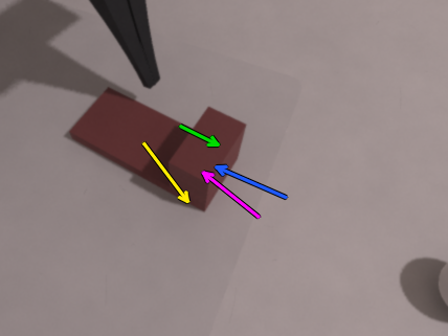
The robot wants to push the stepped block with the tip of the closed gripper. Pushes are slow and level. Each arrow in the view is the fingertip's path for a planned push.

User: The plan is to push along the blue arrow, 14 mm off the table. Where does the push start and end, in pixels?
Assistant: From (285, 197) to (216, 167)

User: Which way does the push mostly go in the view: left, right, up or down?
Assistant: left

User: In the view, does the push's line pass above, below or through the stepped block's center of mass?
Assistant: Through it

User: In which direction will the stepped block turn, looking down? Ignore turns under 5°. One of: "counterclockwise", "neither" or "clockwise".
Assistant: neither
